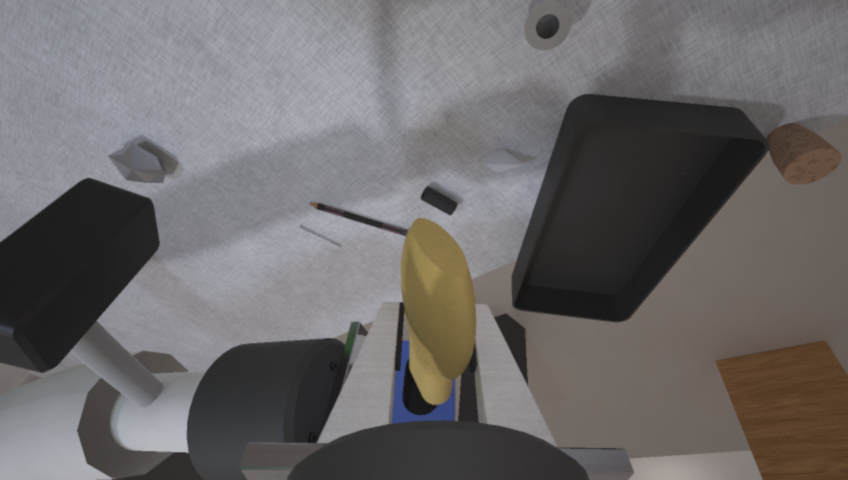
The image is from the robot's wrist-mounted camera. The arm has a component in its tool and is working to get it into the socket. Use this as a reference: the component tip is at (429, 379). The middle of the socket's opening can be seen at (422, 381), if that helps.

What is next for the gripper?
Swing the component's rear end 7 degrees left and 6 degrees toward the camera, pivoting on its tip. Roll it 28 degrees clockwise, as seen from its rear end. Move the component 3.1 mm left. Then push it straight in.

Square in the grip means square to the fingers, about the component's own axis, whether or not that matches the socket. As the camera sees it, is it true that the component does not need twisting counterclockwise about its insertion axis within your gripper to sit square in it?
Yes

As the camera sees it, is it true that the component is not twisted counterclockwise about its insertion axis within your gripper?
No
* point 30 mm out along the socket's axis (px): (415, 343)
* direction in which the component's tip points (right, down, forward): [-0.04, 0.78, 0.63]
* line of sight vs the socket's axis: 25 degrees
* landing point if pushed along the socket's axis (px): (429, 380)
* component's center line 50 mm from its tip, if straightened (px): (419, 307)
